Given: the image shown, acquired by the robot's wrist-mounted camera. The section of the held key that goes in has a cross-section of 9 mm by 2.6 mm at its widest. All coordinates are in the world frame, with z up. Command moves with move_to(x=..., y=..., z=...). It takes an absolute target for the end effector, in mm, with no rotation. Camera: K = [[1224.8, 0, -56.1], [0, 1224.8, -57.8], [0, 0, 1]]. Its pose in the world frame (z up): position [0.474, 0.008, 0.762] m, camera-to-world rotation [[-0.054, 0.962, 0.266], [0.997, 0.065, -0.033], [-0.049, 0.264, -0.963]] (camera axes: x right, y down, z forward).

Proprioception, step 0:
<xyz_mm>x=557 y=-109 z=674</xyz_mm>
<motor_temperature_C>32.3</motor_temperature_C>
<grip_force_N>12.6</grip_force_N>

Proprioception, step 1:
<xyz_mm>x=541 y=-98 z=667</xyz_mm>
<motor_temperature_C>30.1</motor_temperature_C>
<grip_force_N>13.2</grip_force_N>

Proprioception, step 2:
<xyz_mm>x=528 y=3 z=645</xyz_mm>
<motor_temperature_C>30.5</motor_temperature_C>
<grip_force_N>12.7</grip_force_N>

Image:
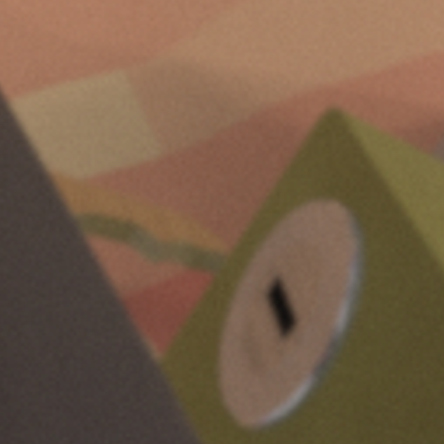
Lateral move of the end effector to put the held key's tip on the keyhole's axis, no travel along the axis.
move_to(x=530, y=2, z=644)
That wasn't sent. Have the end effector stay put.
move_to(x=528, y=3, z=645)
